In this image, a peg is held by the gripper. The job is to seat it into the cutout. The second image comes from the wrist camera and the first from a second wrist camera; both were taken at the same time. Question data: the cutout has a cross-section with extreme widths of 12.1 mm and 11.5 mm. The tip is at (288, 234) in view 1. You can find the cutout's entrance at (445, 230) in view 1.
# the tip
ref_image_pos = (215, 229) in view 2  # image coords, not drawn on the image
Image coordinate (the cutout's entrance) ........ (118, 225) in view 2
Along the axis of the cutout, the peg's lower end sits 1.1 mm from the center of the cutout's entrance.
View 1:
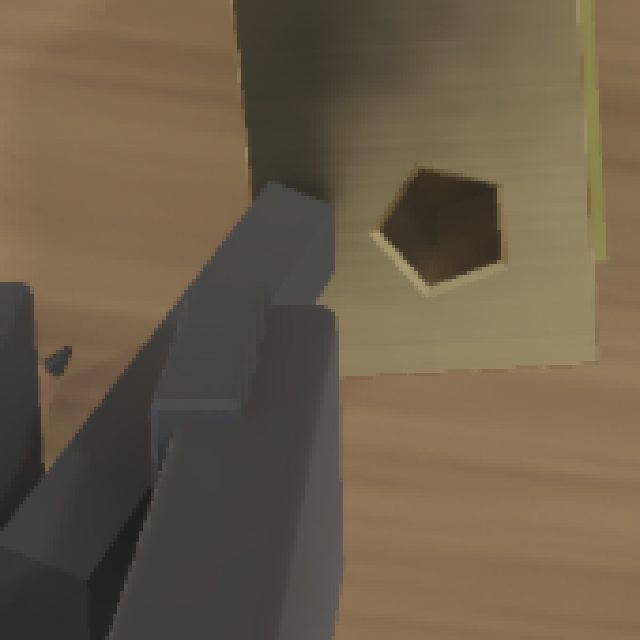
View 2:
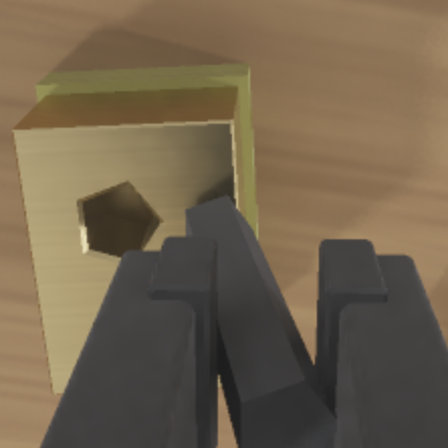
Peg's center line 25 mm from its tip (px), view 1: (201, 360)
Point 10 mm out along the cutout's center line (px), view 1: (440, 278)
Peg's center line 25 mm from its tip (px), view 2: (238, 293)
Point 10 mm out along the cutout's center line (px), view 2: (108, 247)
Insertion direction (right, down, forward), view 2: [0.00, -0.43, 0.90]
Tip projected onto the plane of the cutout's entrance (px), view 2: (215, 227)
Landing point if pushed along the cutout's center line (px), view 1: (289, 230)
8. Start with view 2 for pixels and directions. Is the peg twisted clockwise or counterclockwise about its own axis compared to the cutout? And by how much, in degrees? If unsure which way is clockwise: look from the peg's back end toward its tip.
4° clockwise
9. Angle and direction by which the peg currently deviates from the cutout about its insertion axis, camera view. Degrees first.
4° clockwise
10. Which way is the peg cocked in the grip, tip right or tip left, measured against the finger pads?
Left
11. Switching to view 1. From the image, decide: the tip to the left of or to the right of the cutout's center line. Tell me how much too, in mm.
14.5 mm left
